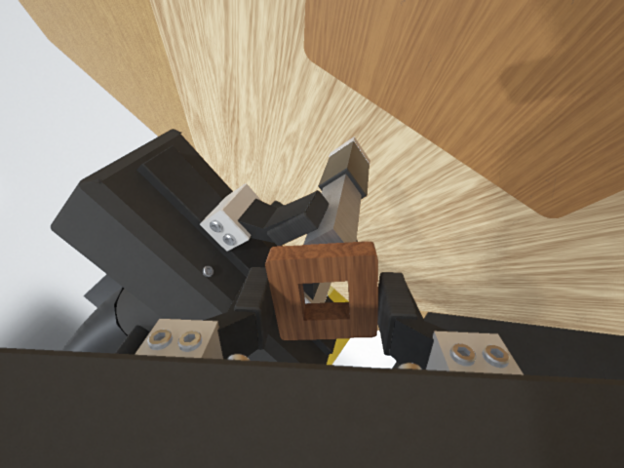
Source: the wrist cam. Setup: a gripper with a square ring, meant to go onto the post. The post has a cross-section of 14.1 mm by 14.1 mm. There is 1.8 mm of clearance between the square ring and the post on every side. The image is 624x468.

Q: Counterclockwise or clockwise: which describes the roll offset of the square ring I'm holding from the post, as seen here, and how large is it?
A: Clockwise, 31°.
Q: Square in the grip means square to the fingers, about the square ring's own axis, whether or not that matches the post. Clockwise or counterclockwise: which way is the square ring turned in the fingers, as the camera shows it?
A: counterclockwise
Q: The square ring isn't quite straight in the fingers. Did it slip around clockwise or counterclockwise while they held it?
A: It slipped around counterclockwise, 6 degrees.
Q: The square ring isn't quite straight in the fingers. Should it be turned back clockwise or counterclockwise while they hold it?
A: It should be turned back clockwise, 6 degrees.
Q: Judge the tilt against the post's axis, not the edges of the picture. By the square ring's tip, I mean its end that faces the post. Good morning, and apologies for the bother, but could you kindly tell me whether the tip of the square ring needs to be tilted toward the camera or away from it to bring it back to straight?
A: Toward
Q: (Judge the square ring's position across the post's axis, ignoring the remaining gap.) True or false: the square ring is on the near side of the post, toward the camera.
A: False
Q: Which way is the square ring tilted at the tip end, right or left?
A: Left
